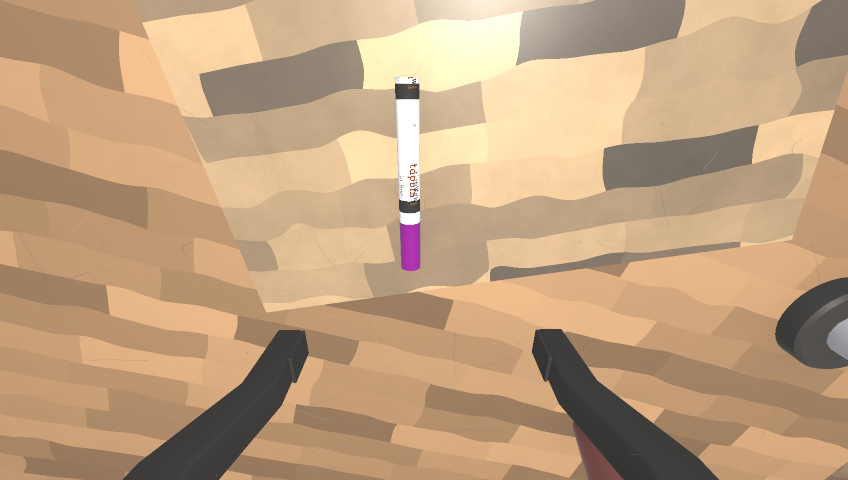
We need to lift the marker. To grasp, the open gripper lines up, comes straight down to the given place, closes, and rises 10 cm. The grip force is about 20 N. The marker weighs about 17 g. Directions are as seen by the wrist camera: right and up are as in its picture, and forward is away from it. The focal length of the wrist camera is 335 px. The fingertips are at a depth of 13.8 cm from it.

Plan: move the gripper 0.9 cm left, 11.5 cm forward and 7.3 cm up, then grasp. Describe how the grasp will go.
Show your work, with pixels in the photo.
Open fingertips: (347, 198) and (471, 198)
Their height above the table: 0.7 cm
Way in: clear.
The fingers overlap it by 0.9 cm from their tips.
Width at the pads: 1.5 cm
Once gripped, the pads press on it head-on.
Weight: about 17 g
Center of mass: (409, 183), 1.2 cm horizontally from the middle of where it's gripped
The pads can hold that.
Answer: It's held firmly, and lifts cleanly.

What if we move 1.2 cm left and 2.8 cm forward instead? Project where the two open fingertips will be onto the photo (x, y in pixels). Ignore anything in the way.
(302, 324) and (490, 323)

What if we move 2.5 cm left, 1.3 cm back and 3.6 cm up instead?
(228, 254) and (478, 253)

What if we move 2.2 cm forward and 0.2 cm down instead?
(323, 332) and (518, 331)

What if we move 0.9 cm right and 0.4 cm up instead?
(329, 331) and (555, 330)

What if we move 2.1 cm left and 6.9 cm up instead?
(256, 173) and (483, 173)

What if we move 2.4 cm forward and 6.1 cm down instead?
(324, 453) and (517, 452)

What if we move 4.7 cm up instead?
(307, 225) and (533, 225)

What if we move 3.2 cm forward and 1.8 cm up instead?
(329, 286) and (512, 285)
